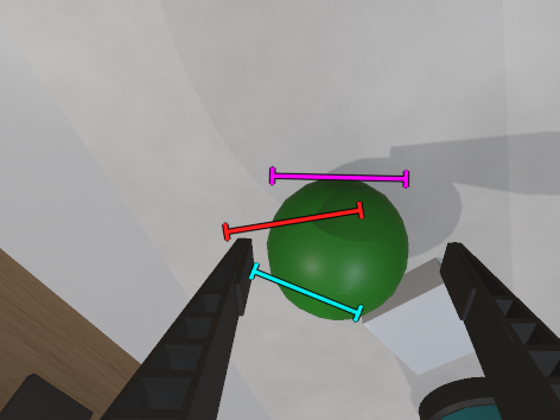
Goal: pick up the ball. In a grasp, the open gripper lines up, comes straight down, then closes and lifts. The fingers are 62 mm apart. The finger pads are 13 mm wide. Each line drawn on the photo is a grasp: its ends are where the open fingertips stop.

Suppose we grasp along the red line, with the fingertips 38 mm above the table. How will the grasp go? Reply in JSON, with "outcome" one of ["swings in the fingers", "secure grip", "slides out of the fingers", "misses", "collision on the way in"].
{"outcome": "collision on the way in"}
